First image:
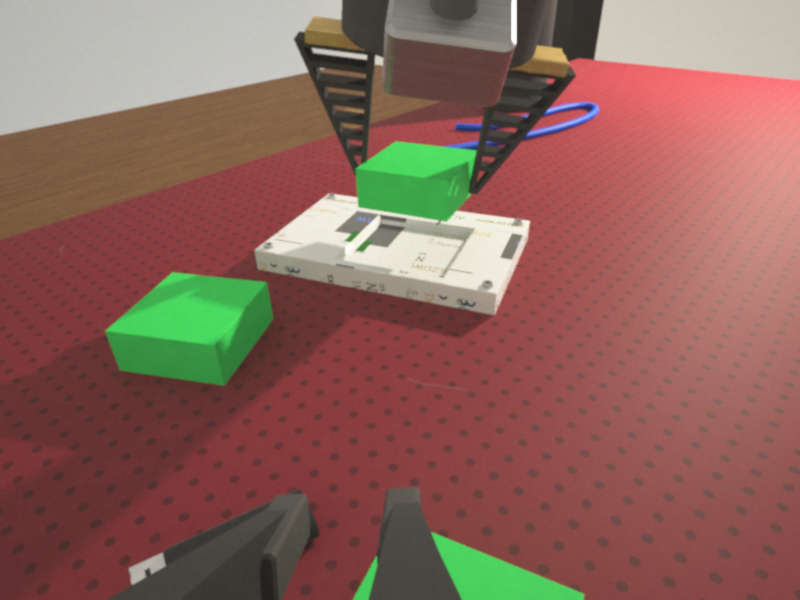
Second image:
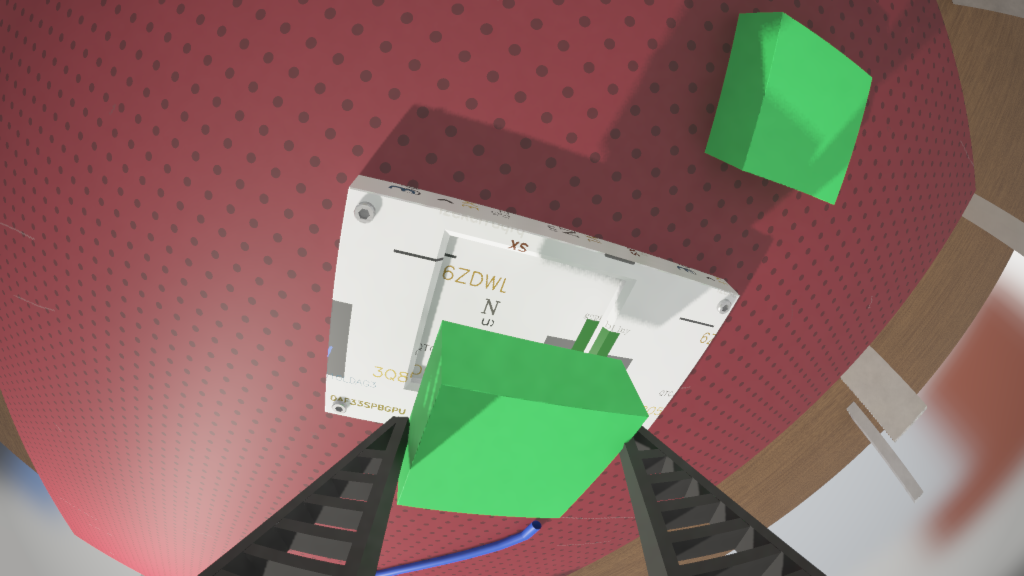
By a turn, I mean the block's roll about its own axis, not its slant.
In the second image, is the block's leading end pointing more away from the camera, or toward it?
away

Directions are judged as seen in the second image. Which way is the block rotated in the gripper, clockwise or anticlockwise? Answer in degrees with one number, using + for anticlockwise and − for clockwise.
-21

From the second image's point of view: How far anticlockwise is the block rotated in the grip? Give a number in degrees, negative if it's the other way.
-21
